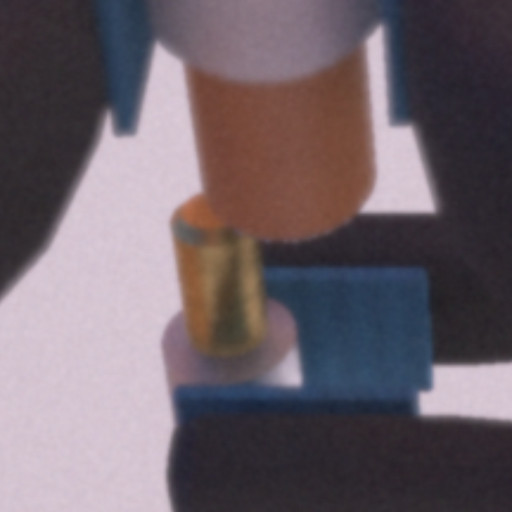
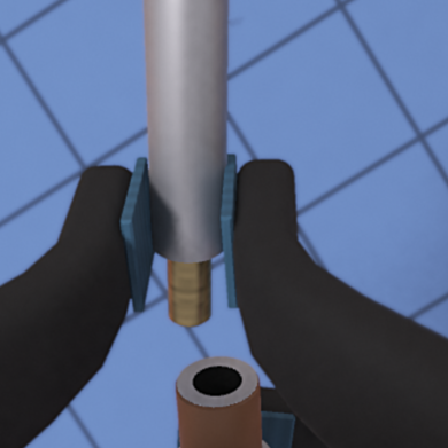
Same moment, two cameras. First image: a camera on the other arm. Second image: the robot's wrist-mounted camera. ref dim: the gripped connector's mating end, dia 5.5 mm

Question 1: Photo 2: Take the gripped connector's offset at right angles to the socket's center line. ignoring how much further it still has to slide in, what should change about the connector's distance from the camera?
make it closer
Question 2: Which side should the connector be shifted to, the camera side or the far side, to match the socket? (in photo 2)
The camera side, 6.1 mm.
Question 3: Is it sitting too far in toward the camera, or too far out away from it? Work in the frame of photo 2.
Too far out away from it
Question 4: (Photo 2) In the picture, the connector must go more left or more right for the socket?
More right
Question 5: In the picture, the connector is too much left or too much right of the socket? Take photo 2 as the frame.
Too much left
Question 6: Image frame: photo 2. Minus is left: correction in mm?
2.8 mm
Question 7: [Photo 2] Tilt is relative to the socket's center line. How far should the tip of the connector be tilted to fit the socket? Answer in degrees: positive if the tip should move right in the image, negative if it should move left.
+3°
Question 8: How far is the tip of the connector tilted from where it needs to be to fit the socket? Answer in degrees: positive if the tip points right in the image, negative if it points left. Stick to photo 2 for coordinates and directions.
-3°
